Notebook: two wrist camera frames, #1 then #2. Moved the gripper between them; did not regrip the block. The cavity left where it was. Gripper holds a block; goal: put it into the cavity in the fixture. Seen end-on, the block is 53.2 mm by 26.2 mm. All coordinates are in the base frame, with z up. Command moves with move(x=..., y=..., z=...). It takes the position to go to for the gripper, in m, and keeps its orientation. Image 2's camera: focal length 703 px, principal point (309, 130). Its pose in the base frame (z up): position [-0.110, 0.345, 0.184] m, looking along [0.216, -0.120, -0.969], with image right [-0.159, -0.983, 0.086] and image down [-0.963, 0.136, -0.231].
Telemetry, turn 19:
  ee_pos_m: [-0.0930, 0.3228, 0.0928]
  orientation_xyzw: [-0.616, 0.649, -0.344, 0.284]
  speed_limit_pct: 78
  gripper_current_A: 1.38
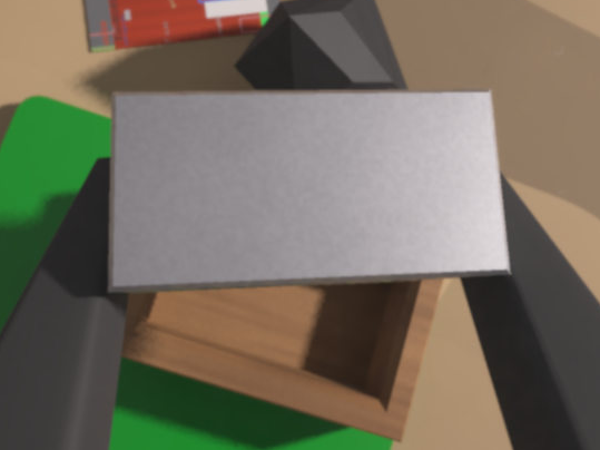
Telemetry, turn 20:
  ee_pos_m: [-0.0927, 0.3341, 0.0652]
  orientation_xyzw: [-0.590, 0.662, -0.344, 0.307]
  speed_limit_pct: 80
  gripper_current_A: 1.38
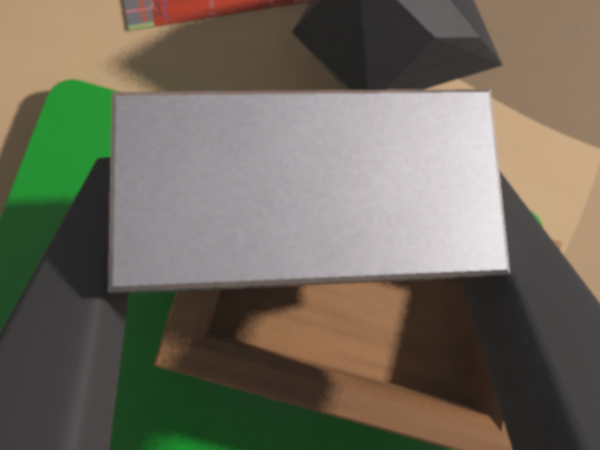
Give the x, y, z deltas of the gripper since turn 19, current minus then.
[0.0003, 0.0113, -0.0276]
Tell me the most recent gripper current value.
1.38 A
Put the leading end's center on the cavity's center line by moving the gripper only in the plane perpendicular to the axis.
move(x=-0.1107, y=0.3213, z=0.0652)
